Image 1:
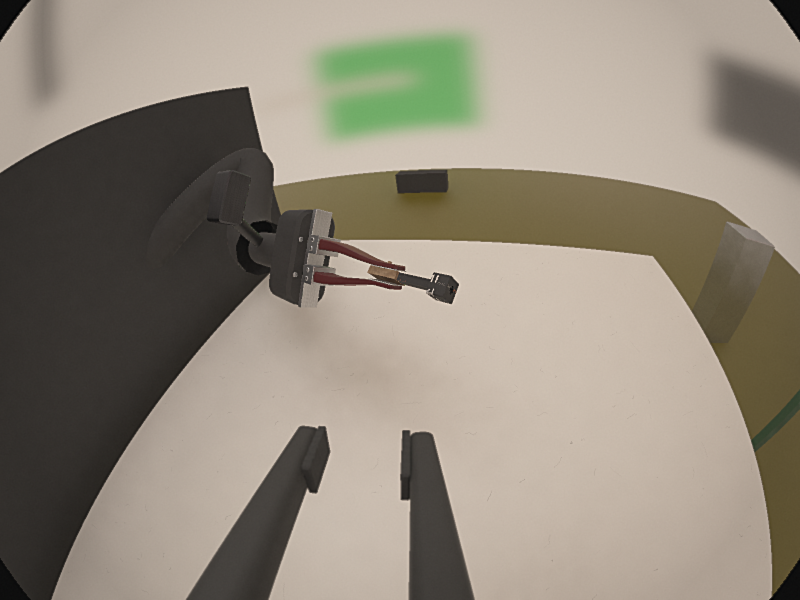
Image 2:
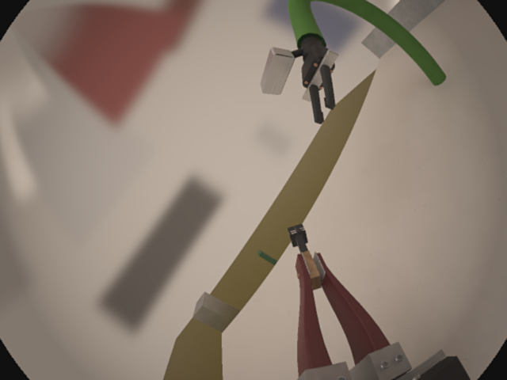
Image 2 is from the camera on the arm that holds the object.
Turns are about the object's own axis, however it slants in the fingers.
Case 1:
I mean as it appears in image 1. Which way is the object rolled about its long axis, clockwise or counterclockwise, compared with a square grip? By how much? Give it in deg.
19° clockwise
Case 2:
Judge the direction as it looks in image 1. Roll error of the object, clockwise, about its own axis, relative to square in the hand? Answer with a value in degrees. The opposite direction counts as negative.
19
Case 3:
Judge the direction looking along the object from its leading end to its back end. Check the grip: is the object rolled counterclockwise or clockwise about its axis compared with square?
clockwise
